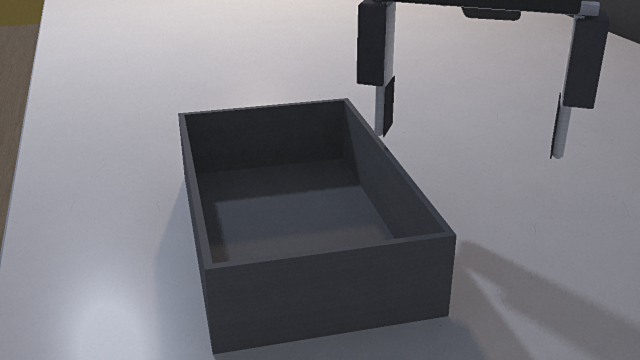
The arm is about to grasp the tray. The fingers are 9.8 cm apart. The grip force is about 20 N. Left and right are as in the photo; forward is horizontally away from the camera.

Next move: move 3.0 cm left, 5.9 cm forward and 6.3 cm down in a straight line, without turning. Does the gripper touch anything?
Yes
